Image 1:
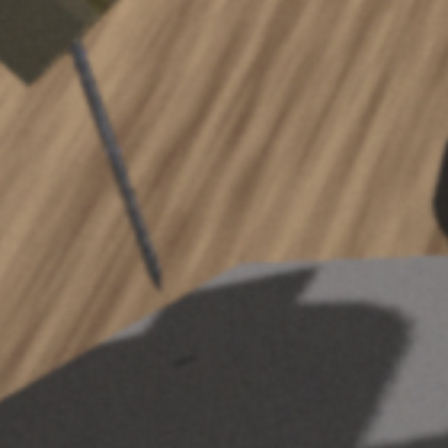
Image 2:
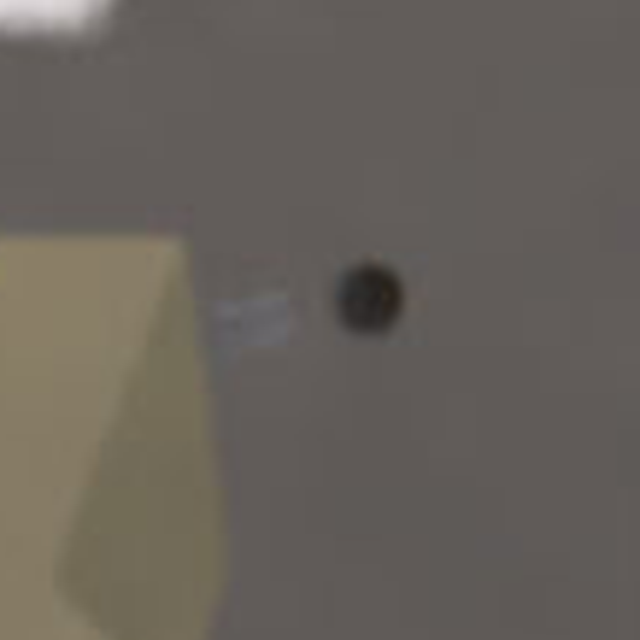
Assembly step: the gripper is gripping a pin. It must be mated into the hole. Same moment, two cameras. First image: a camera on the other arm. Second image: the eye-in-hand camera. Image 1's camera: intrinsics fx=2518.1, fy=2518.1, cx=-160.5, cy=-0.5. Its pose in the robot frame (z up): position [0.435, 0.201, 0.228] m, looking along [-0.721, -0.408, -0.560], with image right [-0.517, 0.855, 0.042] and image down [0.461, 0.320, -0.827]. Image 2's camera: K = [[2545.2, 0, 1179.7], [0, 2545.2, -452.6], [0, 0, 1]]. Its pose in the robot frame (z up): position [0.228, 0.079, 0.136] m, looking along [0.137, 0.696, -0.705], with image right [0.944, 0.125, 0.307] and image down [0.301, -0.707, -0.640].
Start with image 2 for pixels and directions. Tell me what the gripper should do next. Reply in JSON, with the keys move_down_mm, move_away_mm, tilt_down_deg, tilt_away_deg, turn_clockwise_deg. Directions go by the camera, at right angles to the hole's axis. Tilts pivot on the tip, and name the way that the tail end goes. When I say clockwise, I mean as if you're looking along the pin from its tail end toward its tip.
{"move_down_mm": 0.5, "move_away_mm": 0.1, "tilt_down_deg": 0, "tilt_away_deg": 0, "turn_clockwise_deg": 0}
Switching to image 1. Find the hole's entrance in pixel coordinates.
(181, 361)
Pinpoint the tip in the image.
(161, 292)
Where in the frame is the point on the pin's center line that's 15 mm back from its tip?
(119, 173)
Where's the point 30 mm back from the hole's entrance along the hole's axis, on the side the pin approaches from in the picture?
(97, 123)
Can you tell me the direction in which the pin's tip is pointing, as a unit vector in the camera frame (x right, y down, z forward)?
[0.33, 0.94, 0.09]
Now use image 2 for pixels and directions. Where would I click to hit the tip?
(300, 310)
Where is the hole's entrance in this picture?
(367, 300)
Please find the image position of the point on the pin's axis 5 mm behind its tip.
(254, 324)
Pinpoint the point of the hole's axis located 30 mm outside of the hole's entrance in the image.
(65, 399)
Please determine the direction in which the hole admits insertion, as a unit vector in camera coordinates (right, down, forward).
[0.00, 0.19, 0.98]
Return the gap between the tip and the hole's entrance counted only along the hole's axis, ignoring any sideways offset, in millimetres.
9
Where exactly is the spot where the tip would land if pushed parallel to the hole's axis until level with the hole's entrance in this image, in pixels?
(368, 289)
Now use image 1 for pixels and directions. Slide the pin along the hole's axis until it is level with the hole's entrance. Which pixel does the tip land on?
(184, 360)
